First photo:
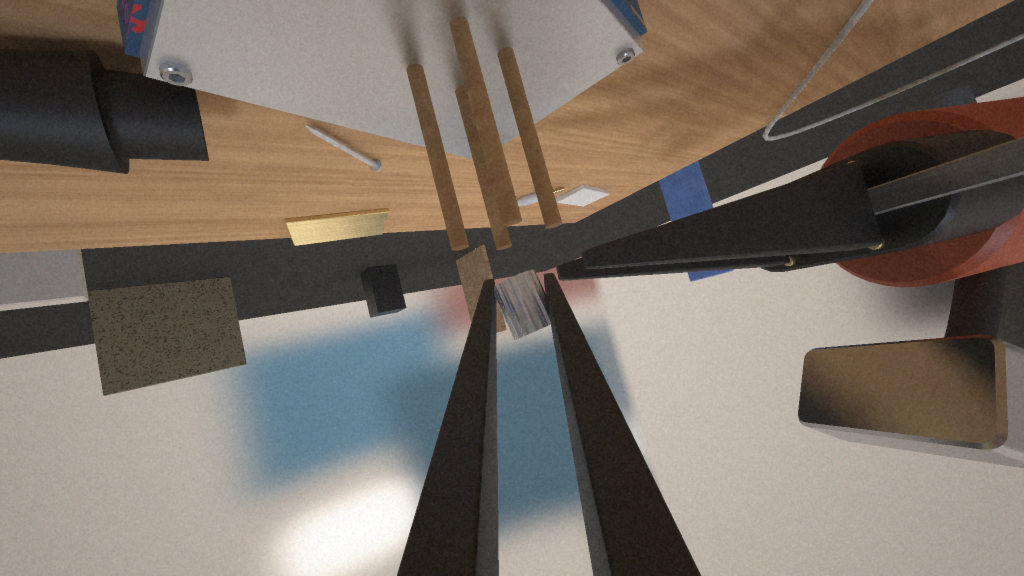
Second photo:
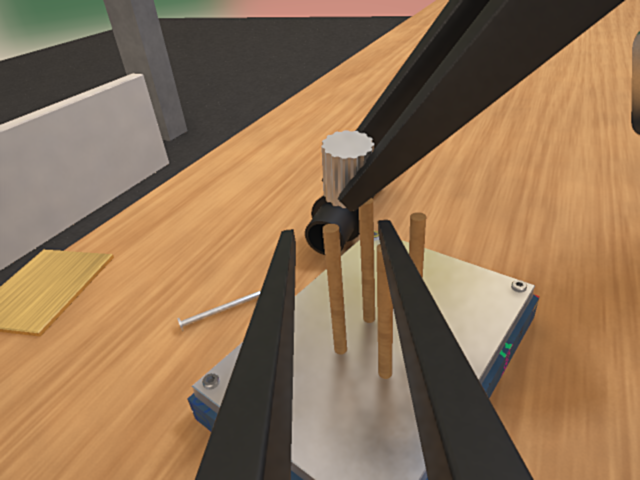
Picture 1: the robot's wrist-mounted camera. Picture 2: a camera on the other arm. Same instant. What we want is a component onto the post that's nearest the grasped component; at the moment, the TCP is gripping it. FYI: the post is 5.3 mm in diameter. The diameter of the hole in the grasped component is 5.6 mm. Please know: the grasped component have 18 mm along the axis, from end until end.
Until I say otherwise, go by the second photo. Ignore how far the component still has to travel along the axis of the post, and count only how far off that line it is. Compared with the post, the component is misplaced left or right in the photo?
Right
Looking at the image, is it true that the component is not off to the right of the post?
No
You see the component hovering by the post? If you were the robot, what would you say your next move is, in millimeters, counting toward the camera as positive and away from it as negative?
+1.4 mm
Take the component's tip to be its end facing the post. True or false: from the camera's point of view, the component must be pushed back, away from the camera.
False
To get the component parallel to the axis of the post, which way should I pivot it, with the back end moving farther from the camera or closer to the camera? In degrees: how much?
9 degrees farther
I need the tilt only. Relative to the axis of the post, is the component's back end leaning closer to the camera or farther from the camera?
Closer
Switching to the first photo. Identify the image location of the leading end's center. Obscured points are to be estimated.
[513, 279]
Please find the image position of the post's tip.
[504, 247]
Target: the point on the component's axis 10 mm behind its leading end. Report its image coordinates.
[525, 307]
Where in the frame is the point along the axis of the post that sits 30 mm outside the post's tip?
[526, 332]
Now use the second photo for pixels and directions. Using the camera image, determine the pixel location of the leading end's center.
[347, 192]
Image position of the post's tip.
[330, 228]
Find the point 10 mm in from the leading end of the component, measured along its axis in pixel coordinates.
[347, 166]
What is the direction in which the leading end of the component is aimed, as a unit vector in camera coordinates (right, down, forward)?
[0.04, 0.72, 0.69]
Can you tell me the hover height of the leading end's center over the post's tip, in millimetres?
12.2
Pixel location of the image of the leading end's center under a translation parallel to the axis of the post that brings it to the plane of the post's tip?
[349, 224]
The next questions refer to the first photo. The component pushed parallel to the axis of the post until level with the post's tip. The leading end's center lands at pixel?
[503, 243]
